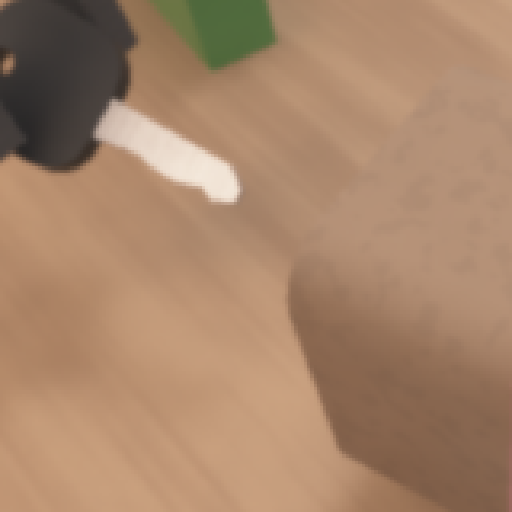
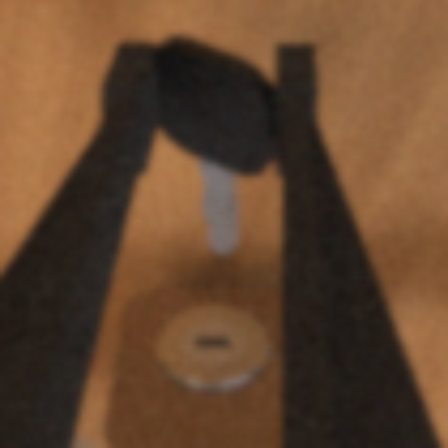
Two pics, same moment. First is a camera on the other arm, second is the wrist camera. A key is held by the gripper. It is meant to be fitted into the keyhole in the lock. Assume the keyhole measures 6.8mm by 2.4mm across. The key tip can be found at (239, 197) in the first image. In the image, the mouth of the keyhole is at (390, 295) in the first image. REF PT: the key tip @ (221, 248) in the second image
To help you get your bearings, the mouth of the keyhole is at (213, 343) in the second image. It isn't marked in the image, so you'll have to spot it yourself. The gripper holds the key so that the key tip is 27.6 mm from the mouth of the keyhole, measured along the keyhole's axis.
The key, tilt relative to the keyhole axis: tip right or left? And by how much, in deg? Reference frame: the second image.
right, 1°
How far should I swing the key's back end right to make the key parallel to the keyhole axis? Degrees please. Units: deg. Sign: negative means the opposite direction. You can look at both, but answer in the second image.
1
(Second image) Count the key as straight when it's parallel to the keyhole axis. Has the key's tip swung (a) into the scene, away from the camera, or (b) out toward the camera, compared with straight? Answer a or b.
a
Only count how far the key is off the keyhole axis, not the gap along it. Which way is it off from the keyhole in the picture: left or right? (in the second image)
Right
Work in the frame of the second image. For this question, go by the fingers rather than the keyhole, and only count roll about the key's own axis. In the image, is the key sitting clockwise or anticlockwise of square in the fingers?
clockwise
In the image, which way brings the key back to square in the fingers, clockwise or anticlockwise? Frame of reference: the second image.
anticlockwise
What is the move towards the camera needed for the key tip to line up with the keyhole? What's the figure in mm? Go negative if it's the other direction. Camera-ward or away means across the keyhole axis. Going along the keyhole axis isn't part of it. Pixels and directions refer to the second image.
-3.3
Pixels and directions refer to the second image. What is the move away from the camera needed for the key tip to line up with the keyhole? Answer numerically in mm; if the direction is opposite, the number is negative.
3.3
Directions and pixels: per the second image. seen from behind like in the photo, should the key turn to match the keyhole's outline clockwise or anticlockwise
anticlockwise
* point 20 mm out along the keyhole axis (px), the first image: (275, 242)
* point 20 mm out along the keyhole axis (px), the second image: (209, 268)
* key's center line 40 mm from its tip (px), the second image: (211, 83)
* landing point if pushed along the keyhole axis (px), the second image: (225, 354)
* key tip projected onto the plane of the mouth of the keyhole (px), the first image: (397, 268)
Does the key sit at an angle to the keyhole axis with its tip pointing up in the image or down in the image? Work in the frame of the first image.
down
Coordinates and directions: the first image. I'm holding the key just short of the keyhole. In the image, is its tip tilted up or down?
Down
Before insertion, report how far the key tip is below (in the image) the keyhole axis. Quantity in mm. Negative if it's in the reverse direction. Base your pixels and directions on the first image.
-3.8
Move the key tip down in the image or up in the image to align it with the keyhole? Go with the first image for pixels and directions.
down
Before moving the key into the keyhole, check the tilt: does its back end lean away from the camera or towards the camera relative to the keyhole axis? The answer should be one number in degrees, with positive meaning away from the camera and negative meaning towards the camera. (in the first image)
-10
